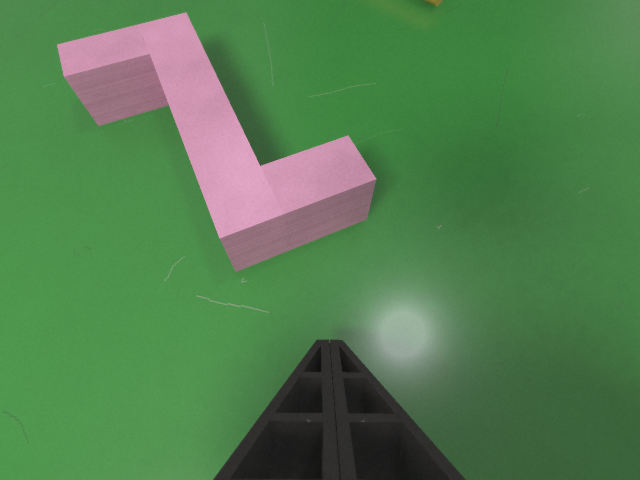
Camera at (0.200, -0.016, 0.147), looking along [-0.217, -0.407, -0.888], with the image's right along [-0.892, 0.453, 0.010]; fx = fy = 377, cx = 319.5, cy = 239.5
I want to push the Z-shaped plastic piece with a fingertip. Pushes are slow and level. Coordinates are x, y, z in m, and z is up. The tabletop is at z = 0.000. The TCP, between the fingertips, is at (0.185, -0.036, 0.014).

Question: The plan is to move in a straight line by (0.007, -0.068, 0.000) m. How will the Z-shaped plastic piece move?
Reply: It slides along with almost no turn.
